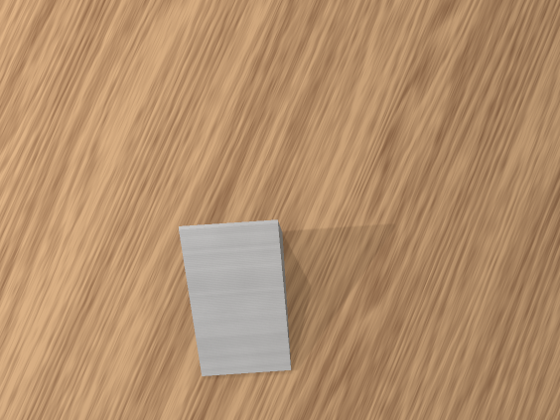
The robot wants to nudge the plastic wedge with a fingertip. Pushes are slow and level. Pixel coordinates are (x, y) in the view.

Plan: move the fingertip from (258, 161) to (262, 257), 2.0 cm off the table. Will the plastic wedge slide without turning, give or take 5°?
No
